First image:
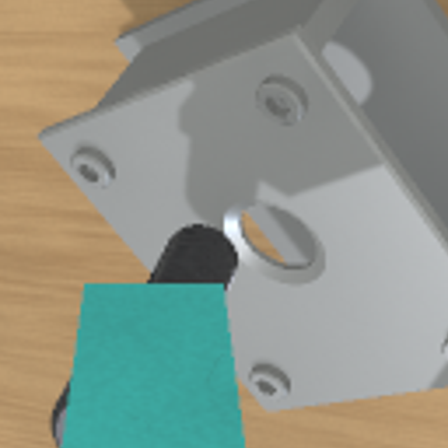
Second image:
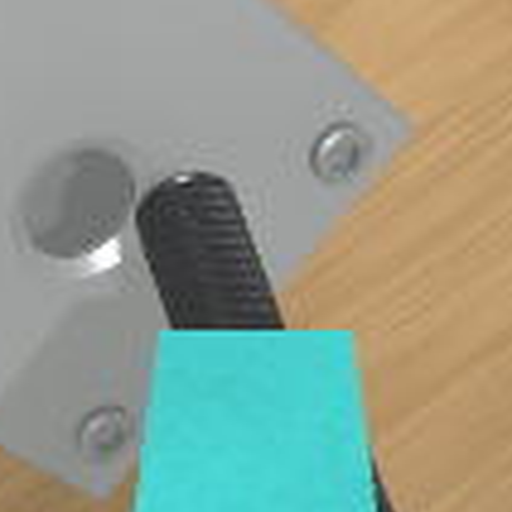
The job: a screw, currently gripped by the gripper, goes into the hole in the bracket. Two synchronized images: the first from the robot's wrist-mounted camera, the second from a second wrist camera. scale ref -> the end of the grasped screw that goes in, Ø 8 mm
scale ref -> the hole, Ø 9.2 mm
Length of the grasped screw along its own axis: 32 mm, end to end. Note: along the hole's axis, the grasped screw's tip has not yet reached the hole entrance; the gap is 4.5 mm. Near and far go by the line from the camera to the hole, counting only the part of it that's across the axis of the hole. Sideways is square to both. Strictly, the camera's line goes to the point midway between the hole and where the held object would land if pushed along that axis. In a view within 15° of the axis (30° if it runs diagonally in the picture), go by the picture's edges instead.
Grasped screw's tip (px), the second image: x=184, y=207
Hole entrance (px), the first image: x=274, y=243
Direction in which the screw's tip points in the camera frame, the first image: [0.28, -0.59, 0.76]

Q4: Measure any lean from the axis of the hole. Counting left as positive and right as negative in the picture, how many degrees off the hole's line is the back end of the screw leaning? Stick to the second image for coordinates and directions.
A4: 19°
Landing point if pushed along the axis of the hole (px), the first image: x=222, y=226
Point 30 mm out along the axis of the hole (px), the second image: x=282, y=420
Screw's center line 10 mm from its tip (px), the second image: x=220, y=307
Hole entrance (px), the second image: x=84, y=209
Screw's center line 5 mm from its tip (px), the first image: x=191, y=280
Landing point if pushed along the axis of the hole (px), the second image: x=157, y=180
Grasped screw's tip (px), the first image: x=203, y=254

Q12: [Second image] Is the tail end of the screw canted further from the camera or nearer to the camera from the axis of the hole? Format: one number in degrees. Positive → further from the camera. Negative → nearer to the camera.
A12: 7

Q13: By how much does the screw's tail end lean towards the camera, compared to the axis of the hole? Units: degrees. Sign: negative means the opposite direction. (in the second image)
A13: -7
